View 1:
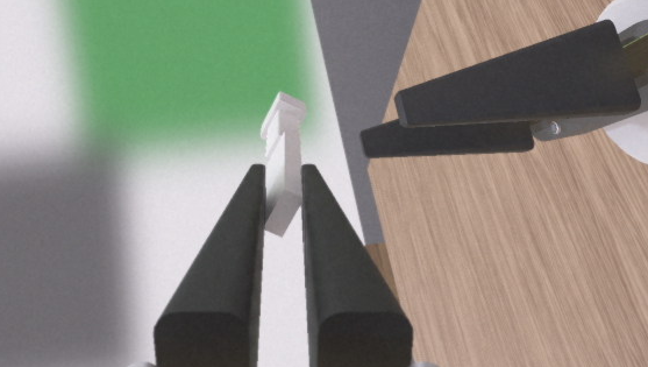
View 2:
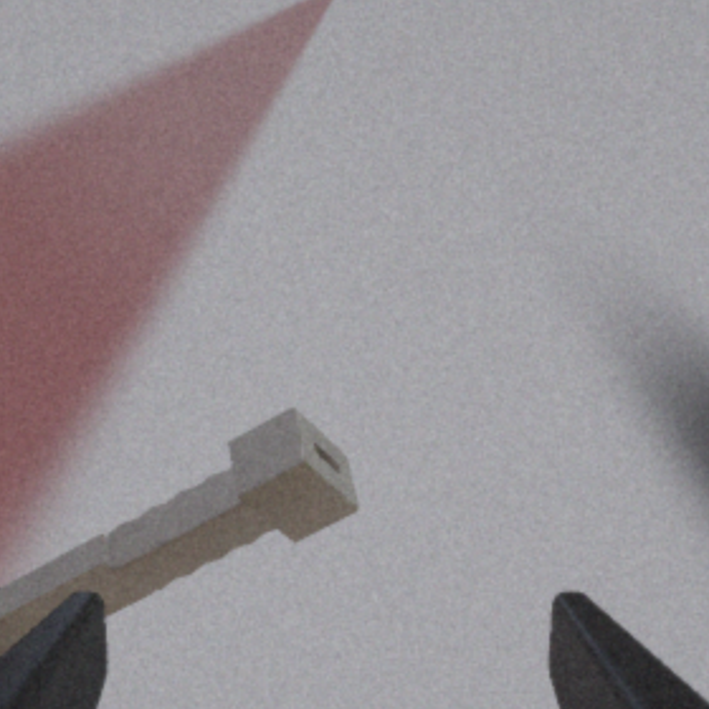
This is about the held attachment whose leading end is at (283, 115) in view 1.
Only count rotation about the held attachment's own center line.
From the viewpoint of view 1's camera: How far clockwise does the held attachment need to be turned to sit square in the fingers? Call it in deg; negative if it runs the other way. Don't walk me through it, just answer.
-26
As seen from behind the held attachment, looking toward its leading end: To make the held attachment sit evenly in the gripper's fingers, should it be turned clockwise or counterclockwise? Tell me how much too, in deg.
counterclockwise, 26°
